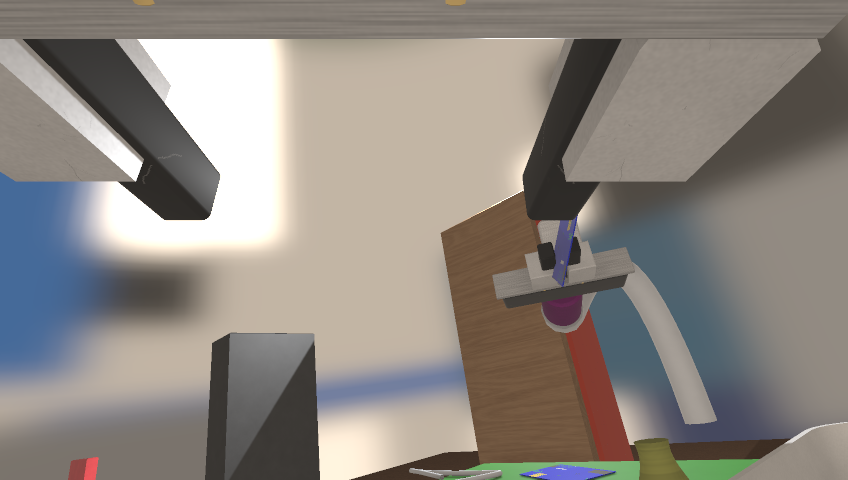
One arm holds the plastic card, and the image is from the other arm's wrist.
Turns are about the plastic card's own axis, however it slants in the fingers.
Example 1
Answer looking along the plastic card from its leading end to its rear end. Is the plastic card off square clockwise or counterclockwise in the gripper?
Clockwise
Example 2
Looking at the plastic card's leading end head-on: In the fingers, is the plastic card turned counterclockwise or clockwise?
Clockwise
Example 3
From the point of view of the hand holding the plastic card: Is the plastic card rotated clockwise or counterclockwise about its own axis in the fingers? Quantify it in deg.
24° counterclockwise
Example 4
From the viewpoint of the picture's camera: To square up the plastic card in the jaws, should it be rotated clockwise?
No
